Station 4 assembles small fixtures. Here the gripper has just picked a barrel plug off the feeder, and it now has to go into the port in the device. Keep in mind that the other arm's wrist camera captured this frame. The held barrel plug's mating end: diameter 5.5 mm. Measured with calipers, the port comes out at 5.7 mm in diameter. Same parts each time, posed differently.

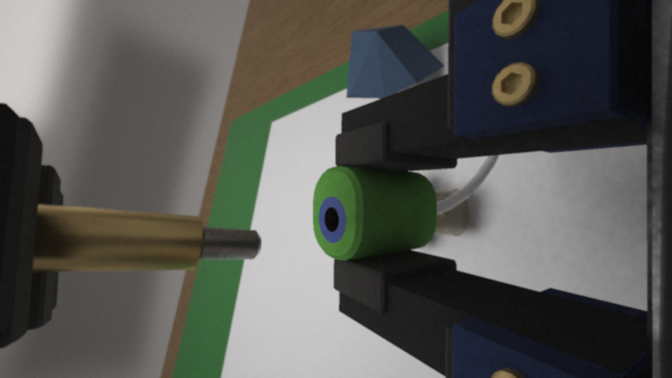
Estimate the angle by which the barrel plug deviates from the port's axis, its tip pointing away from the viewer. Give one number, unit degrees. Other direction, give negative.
-1
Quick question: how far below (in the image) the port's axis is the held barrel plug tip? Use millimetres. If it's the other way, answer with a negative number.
4.0
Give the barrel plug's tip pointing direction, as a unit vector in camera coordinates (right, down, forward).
[0.82, 0.14, 0.55]

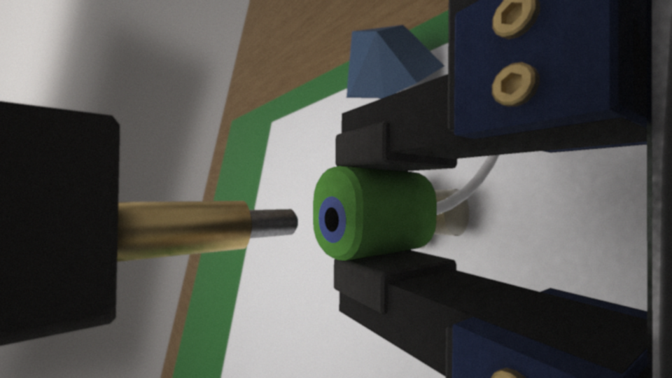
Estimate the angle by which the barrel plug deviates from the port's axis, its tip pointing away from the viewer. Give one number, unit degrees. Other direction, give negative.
0
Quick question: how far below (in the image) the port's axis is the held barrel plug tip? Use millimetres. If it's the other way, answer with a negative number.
0.0
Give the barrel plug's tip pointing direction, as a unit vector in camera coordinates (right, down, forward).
[0.81, 0.02, 0.59]

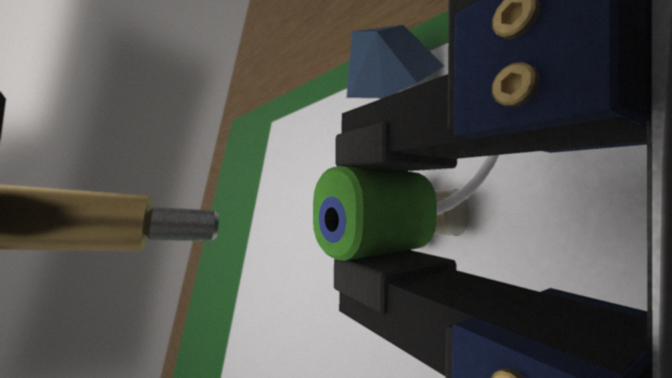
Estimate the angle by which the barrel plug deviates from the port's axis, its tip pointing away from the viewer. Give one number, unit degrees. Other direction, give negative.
-10
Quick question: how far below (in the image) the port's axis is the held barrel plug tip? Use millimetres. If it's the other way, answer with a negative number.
0.0
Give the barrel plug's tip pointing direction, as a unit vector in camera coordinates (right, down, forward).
[0.90, 0.10, 0.43]

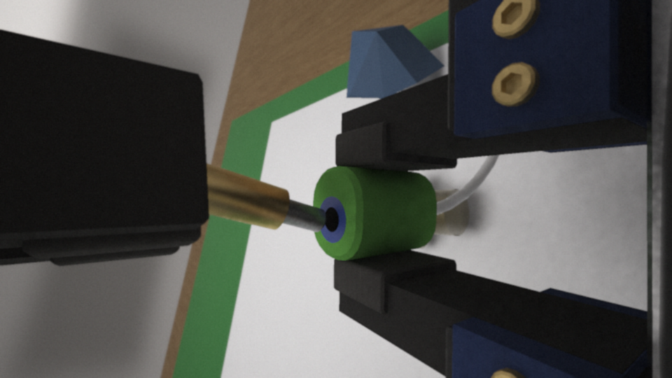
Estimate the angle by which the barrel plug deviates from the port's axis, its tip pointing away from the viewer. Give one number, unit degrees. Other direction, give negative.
-1
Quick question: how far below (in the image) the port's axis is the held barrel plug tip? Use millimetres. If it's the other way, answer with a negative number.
0.3
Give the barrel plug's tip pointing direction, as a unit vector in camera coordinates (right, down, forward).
[0.80, 0.29, 0.52]

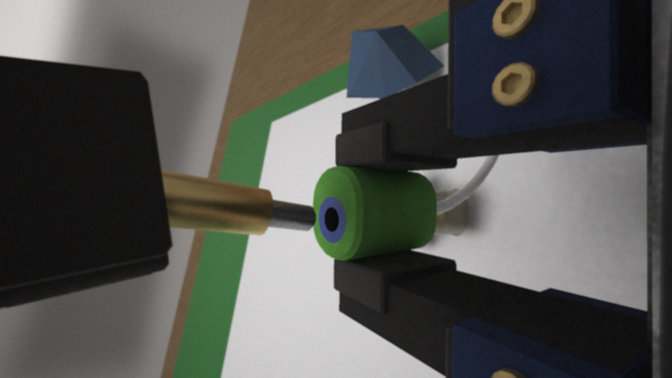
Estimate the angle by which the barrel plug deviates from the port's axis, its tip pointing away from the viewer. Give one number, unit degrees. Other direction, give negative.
-1
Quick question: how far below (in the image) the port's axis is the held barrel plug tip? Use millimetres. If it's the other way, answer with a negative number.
-0.4
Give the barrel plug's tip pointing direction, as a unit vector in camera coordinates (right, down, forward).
[0.81, 0.18, 0.56]

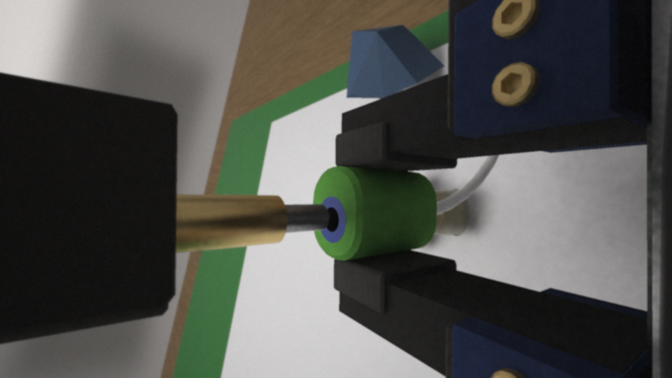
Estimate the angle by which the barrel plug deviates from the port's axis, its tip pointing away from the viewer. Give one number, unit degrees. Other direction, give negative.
0
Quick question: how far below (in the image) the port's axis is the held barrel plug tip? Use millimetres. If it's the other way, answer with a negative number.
-0.7
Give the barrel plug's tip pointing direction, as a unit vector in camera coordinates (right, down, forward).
[0.81, 0.02, 0.59]

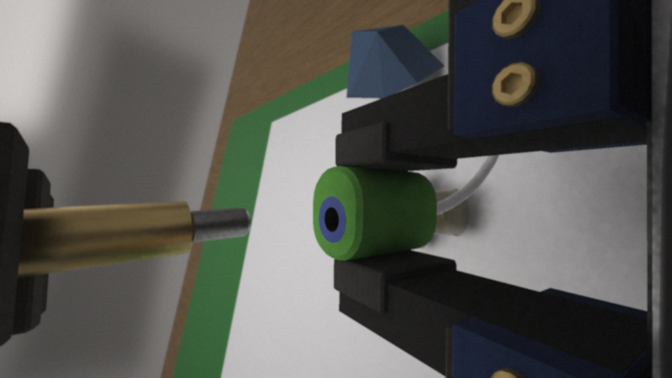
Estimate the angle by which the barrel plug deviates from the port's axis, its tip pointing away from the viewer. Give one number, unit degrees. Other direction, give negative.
1
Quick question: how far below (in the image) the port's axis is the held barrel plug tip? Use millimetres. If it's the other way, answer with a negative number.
-0.6
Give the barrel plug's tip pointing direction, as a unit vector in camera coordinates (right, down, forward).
[0.80, -0.02, 0.60]

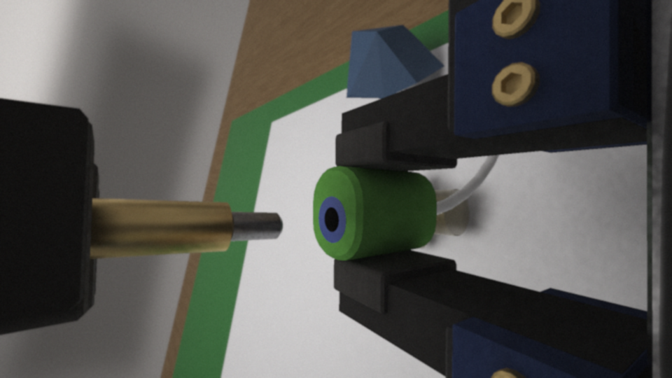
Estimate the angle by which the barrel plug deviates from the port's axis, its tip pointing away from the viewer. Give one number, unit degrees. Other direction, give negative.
0
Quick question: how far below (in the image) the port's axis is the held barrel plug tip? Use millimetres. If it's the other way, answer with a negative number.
0.7
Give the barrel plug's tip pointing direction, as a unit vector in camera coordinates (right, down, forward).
[0.82, 0.06, 0.58]
